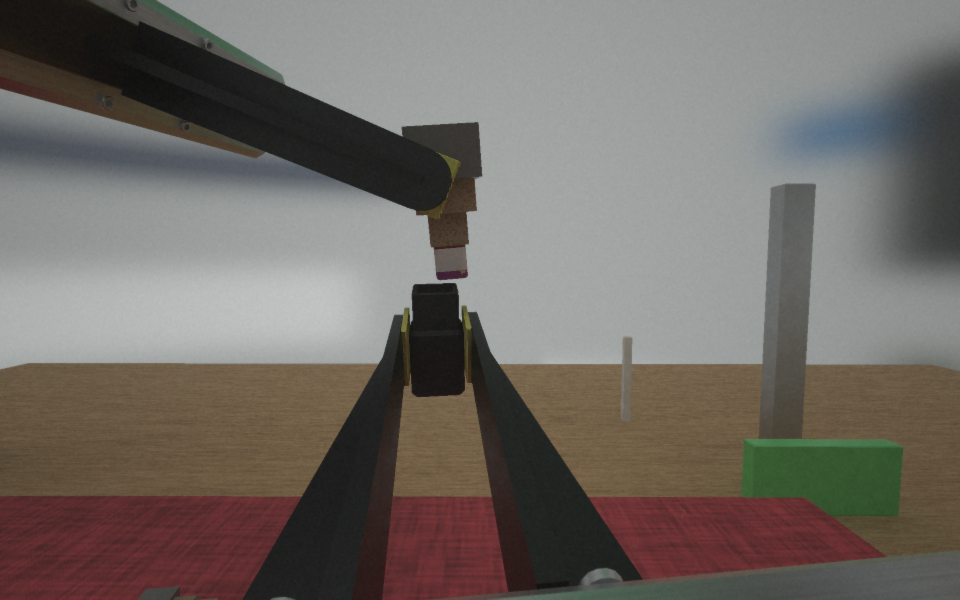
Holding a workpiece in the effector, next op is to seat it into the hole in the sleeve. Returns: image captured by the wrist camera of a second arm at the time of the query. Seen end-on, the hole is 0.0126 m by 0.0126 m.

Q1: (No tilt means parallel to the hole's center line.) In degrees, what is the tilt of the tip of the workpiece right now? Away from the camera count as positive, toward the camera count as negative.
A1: -3°

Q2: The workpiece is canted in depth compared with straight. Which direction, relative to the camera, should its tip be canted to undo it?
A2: Away from the camera

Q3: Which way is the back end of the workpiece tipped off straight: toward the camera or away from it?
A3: The back end is tipped away from the camera.

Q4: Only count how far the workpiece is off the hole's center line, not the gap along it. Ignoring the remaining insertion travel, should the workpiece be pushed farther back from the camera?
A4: No.

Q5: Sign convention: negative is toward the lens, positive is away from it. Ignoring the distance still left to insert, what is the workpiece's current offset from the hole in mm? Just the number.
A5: 8

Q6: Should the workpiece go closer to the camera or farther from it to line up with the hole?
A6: Closer

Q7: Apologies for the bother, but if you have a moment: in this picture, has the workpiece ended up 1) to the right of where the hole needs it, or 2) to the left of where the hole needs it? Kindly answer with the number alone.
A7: 1

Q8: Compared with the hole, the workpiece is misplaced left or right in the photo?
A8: Right

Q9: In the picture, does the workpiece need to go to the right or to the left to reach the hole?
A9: It needs to go to the left.

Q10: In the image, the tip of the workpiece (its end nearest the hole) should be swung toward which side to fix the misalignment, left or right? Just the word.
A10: left

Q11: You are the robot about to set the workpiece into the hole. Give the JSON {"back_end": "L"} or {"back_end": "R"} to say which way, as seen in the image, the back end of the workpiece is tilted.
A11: {"back_end": "L"}
